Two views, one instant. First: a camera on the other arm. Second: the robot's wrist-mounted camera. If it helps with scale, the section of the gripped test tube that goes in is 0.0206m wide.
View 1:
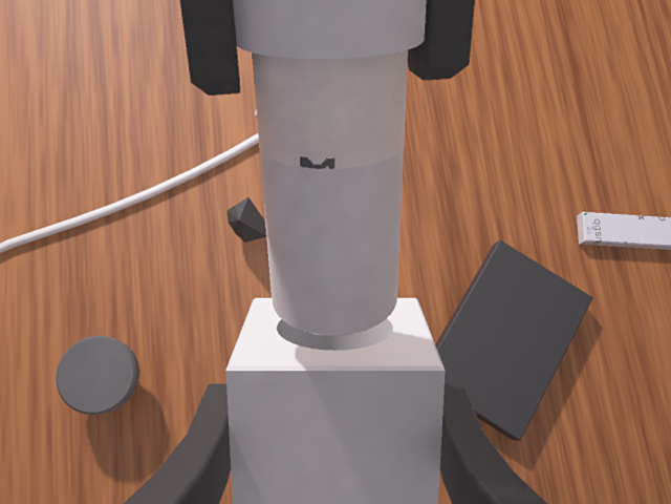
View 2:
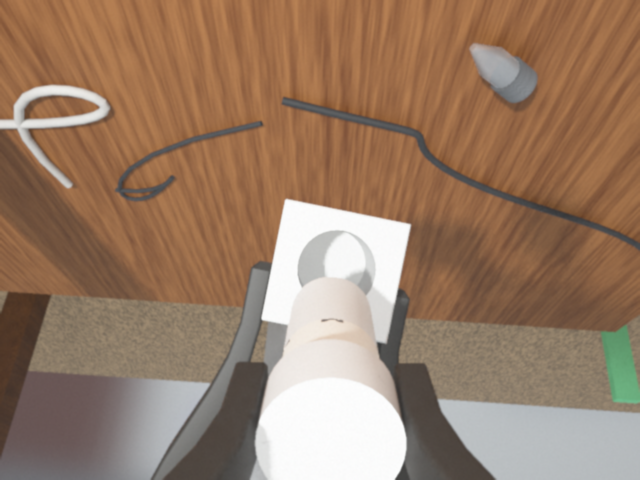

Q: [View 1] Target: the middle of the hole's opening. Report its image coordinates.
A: [334, 326]
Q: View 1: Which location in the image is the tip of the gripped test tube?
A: [334, 301]
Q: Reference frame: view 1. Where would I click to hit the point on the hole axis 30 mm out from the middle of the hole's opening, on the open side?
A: [334, 164]
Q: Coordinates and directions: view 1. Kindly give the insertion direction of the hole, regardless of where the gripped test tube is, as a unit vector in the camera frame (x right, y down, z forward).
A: [0.00, 0.97, 0.26]
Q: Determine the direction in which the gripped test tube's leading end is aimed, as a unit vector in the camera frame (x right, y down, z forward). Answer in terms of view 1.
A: [0.02, 0.87, 0.49]
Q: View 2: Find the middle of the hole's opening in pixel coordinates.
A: [336, 269]
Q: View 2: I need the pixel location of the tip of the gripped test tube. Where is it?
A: [330, 313]
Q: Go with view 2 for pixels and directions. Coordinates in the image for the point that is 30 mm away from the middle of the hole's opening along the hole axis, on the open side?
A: [346, 279]
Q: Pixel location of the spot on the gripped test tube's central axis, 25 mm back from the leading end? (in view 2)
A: [330, 358]
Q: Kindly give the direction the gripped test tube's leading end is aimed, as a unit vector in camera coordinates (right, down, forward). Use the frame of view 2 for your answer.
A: [0.02, -0.27, 0.96]
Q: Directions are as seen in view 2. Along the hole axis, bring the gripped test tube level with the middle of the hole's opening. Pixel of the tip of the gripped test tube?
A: [328, 308]
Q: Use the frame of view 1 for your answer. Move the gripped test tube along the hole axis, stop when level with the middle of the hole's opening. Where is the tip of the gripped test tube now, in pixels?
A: [334, 350]
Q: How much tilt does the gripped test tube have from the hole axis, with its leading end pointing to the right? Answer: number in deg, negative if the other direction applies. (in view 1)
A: 1
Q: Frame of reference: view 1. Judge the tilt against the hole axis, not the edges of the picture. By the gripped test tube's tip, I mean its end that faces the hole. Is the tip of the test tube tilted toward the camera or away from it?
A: away
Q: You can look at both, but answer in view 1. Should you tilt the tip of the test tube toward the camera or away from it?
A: toward
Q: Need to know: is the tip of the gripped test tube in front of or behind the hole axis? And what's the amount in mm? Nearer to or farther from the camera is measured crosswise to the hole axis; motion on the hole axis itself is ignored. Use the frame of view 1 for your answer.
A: 10.9 mm in front
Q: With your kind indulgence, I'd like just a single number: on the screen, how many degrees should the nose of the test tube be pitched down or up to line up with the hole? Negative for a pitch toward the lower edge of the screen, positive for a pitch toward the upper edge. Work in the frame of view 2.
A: -14°
